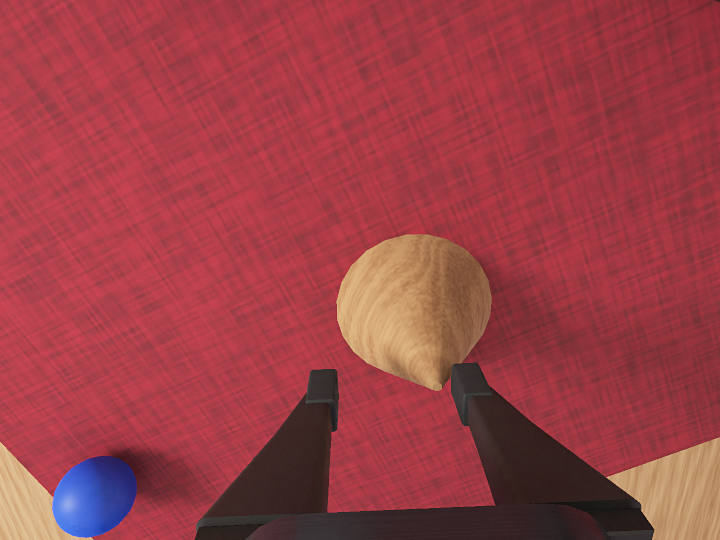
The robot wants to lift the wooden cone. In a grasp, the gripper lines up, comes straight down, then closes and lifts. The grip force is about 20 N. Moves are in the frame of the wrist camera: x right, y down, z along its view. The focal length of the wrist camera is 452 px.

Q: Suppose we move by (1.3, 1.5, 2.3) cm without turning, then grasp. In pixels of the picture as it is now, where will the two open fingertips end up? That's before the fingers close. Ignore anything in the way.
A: (376, 406) and (473, 402)

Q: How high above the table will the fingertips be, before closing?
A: 3.5 cm

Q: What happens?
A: The fingers miss it, and close on air.

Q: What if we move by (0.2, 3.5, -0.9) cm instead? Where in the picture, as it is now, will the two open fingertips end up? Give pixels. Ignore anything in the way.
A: (342, 504) and (462, 499)

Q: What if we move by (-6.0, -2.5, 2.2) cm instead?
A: (181, 302) and (279, 298)

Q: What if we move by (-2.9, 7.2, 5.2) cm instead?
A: (278, 517) and (361, 513)

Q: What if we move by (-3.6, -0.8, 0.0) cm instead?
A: (227, 358) and (340, 353)

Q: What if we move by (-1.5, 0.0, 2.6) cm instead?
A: (303, 366) and (399, 362)

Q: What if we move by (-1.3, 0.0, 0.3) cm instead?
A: (301, 382) and (411, 377)
